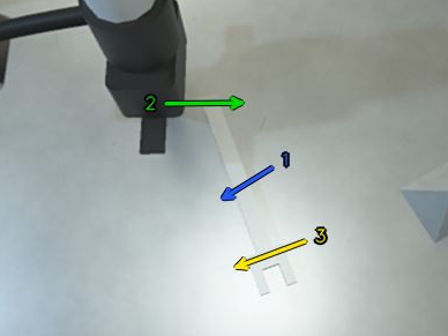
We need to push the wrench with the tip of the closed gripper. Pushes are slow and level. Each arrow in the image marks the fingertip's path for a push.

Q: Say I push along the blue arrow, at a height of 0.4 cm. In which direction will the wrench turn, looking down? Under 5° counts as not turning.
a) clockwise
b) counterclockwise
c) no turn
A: b
